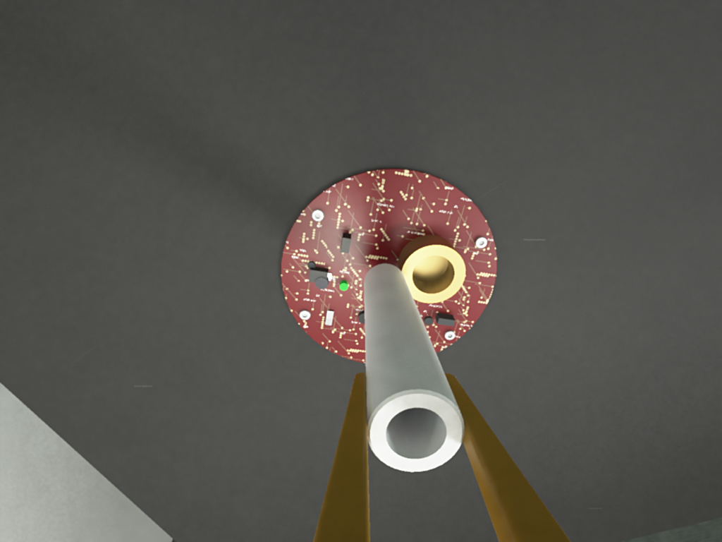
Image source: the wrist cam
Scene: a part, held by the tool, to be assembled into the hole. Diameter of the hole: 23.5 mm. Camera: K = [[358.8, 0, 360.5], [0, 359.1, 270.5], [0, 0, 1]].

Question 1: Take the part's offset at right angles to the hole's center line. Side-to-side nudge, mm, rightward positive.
27 mm

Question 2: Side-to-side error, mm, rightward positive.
-27 mm

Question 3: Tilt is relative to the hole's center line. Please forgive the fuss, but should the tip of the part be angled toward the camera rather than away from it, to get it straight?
Yes
